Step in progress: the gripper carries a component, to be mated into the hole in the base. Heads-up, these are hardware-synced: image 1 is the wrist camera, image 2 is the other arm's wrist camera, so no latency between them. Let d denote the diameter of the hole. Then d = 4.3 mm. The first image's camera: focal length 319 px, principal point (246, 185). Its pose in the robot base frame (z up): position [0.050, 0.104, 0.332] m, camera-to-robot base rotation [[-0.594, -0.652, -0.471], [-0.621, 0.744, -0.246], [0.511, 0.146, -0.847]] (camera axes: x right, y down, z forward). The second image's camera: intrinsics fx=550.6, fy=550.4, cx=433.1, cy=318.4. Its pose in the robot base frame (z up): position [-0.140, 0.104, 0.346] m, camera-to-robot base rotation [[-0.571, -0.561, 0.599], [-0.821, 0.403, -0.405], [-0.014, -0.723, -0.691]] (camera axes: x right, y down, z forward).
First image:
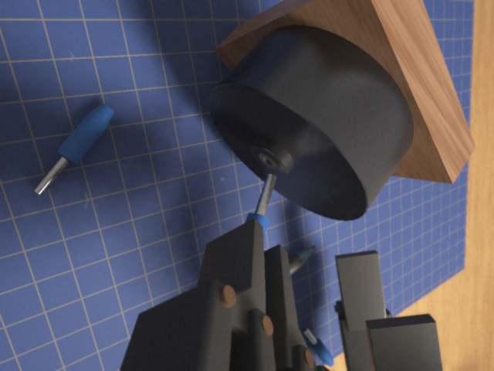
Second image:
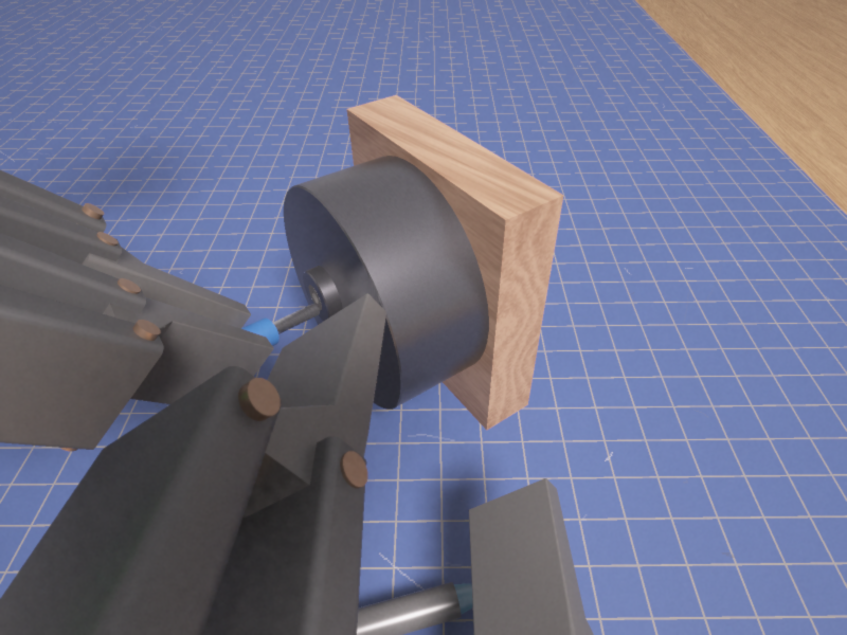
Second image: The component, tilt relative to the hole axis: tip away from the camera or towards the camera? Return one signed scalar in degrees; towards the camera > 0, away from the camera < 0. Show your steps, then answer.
If it were straight, the component would be seen about 77° from end-on
It's seen about 56° from end-on
Its back end leans 77 - 56 = 21° towards the camera, so its tip points away from the camera
Answer: -21
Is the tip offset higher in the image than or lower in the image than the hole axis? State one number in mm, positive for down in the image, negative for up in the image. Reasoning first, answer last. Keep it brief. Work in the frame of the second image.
Tip at (316, 308), hole at (315, 297)
Gap along the axis ≈ 2.1 mm
Pushed straight in, it lands at (322, 306)
Its miss has a component of 10.6 px down in the image
Scale that way ≈ 3.15 px/mm
Offset = 10.6 / 3.15 = 3.4 mm
Answer: 3.4
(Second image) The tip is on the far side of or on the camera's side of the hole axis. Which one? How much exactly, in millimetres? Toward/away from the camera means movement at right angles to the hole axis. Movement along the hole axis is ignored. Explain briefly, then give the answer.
The second image: tip at (316, 308), hole at (315, 297)
The first image: tip at (272, 174), hole at (267, 161)
Let g be the gap along the axis, d the offset away from the second image's camera, and s the offset downward in the second image
s ≈ 3.4 mm
In the second image it looks 1.0 mm out along the axis: 0.97 g + 0.24 d = 1.0
In the first image it looks 4.9 mm across the axis (right is positive): -0.97 d + 0.23 s = 4.9
Solving: g = 2.1 mm, d = -4.2 mm
Answer: camera's side, 4.2 mm
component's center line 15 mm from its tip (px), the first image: (261, 209)
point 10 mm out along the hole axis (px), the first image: (251, 180)
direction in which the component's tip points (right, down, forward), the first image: [0.31, -0.91, 0.28]
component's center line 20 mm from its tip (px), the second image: (264, 334)
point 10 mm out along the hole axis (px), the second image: (286, 310)
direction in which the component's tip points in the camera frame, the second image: [0.62, -0.38, 0.69]
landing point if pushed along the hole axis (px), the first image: (275, 170)
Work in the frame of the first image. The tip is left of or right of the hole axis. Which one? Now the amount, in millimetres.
right, 4.8 mm
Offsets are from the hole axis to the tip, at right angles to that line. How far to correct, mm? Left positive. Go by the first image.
4.8 mm
